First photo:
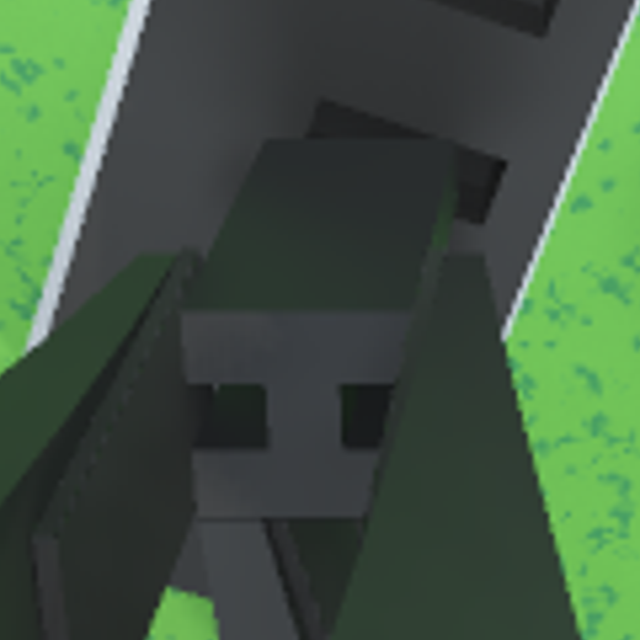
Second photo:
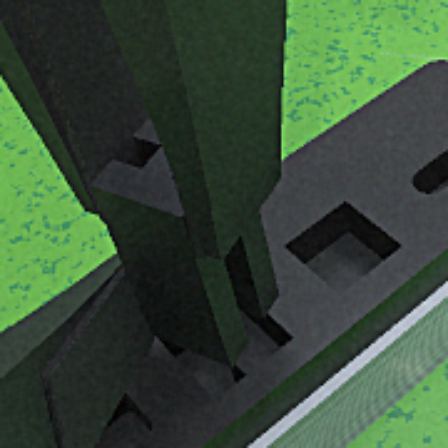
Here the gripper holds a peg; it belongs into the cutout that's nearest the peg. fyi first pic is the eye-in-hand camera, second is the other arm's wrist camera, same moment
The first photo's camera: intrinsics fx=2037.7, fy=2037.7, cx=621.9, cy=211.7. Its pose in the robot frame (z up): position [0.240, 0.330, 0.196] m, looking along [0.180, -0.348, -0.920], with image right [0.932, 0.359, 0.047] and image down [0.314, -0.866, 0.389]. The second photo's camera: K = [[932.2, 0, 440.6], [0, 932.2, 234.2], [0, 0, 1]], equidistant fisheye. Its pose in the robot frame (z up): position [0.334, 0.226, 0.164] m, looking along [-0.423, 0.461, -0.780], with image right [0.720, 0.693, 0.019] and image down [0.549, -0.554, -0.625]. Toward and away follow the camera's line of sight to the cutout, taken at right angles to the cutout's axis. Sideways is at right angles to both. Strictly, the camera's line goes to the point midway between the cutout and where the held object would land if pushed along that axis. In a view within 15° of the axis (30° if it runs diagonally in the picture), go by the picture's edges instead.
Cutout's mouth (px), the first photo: [383, 215]
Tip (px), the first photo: [364, 226]
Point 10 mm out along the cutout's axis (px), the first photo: [375, 263]
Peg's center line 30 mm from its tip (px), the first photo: [314, 384]
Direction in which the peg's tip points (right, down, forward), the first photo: [0.00, -0.36, 0.93]
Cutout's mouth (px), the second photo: [223, 337]
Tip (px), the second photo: [215, 315]
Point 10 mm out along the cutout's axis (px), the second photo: [212, 303]
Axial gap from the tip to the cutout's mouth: 5 mm
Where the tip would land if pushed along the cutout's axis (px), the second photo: [220, 330]
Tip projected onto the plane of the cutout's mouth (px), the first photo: [368, 205]

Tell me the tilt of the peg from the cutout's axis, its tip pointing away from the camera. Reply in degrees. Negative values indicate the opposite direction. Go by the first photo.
1

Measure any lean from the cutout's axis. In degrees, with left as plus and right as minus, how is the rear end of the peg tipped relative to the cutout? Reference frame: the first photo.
+3°

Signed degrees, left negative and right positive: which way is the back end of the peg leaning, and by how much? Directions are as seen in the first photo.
-3°

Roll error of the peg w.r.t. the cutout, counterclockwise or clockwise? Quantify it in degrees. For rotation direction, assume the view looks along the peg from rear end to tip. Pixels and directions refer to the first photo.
Counterclockwise, 21 degrees

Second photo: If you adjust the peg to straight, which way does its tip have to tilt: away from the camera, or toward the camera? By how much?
Away from the camera, 3 degrees
